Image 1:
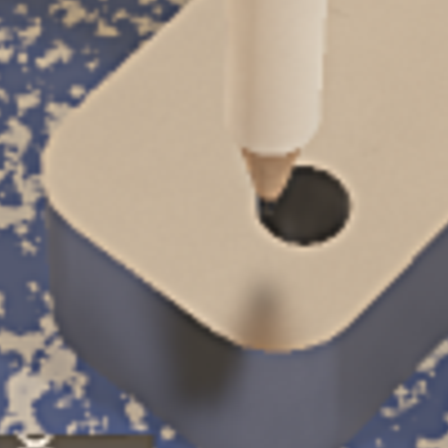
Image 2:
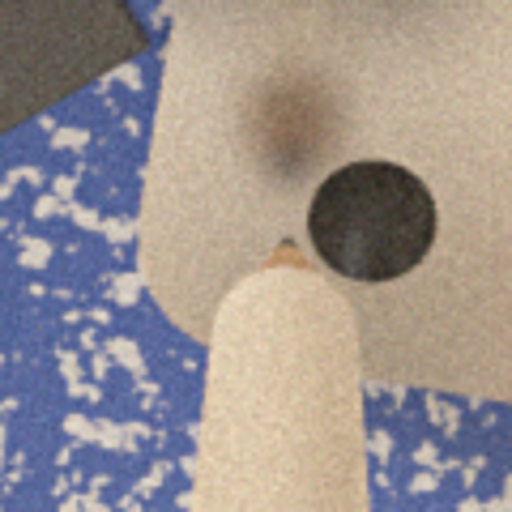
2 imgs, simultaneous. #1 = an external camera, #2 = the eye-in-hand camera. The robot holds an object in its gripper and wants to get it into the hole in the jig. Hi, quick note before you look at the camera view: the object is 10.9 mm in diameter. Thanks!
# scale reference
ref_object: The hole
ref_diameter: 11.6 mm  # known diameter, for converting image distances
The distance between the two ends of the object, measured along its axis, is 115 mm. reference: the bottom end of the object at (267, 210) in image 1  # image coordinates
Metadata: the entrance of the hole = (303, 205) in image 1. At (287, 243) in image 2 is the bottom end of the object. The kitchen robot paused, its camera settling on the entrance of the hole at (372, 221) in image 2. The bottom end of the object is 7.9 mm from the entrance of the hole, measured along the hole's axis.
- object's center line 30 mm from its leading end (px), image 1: (273, 61)
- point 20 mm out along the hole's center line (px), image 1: (308, 110)
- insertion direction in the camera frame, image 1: [-0.01, 0.57, 0.82]
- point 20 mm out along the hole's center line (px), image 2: (380, 308)
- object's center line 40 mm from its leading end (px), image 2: (281, 462)
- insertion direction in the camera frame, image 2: [-0.02, -0.21, 0.98]
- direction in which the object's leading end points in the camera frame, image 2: [-0.02, -0.21, 0.98]
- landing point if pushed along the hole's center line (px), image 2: (288, 211)
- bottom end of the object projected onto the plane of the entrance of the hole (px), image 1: (266, 246)
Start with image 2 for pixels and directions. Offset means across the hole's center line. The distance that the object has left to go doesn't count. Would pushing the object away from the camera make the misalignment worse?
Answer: No
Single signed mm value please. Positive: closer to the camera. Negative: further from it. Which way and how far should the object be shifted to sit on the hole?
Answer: -1.2
